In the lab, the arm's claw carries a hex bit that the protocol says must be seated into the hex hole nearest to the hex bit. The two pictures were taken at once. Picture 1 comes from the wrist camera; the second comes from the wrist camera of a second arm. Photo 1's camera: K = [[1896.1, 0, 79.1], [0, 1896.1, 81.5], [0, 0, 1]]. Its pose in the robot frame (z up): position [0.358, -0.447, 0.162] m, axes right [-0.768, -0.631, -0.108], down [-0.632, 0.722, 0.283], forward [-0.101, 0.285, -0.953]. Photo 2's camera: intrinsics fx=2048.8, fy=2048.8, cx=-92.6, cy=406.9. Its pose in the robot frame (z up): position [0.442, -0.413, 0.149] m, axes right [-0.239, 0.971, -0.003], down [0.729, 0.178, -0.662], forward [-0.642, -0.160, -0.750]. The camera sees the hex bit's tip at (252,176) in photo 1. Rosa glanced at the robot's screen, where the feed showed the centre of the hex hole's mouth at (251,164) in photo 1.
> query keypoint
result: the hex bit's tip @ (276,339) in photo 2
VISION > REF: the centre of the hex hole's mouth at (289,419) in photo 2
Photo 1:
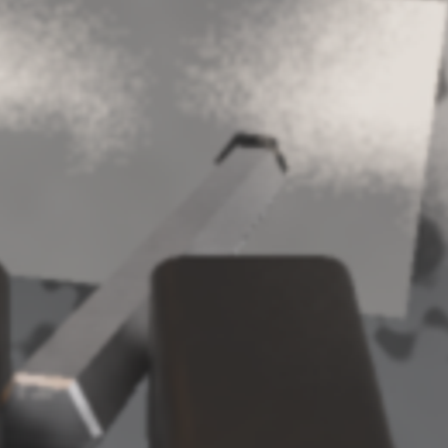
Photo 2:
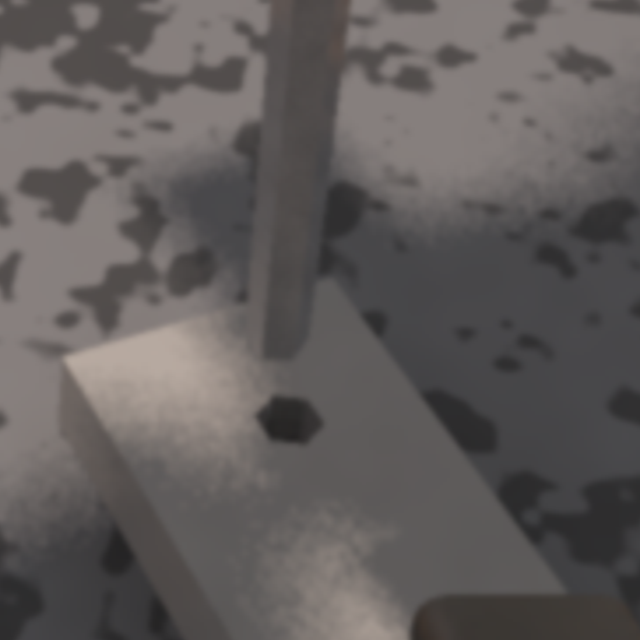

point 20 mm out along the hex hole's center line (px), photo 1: (245,263)
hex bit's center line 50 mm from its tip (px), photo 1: (100,359)
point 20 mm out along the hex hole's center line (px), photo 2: (326,240)
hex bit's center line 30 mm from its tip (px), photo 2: (302,85)
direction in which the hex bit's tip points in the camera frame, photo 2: [0.10, 0.51, 0.85]
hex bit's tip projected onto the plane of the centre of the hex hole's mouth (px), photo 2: (259,429)
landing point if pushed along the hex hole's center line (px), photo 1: (255,131)
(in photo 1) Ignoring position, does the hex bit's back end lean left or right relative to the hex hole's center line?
left
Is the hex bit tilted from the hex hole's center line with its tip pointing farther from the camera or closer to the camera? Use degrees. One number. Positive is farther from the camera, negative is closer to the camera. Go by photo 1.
9
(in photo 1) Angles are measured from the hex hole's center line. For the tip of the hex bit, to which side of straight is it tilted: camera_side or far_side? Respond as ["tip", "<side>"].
["tip", "far_side"]
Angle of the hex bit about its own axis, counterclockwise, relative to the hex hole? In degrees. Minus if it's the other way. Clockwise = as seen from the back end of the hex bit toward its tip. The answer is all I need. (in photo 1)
4
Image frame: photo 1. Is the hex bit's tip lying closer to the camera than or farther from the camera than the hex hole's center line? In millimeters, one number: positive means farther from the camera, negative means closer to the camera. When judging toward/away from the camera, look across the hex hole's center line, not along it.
-3
